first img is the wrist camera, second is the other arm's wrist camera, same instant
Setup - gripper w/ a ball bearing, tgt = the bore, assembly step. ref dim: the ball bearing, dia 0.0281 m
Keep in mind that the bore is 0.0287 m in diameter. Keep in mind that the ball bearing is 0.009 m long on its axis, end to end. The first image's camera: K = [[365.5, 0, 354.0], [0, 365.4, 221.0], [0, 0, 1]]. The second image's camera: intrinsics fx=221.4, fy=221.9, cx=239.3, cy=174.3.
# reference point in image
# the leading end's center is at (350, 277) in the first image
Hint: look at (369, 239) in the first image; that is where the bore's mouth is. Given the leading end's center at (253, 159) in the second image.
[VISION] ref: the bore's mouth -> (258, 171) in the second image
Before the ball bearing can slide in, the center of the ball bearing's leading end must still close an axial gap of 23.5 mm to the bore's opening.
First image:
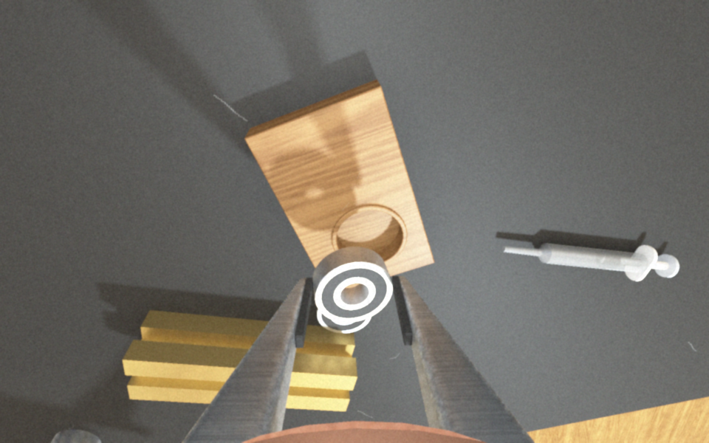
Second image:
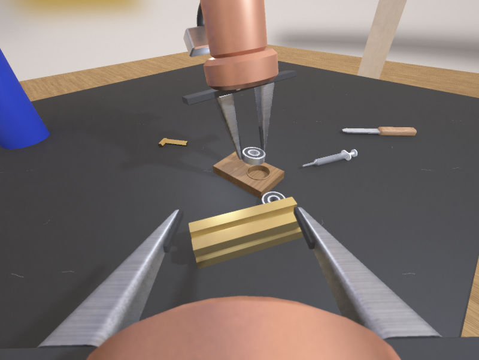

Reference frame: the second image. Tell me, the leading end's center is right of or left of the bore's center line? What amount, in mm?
left, 8 mm

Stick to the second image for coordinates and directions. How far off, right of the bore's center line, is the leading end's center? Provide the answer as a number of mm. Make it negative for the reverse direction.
-8

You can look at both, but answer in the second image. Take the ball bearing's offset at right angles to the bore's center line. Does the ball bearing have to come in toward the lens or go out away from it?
out

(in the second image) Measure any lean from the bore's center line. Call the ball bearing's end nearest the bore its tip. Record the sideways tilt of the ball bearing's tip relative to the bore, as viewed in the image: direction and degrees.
Left, 6.1°
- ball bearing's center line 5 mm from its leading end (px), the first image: (352, 286)
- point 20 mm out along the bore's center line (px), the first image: (374, 269)
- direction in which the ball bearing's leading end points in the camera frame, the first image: [-0.19, -0.53, 0.83]
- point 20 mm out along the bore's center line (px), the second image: (259, 158)
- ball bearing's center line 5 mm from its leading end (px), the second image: (253, 155)
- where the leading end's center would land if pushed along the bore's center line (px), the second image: (252, 174)
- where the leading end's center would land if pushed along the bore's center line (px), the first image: (347, 240)

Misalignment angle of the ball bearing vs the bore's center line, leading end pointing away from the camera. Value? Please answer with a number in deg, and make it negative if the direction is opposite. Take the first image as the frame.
-0.8
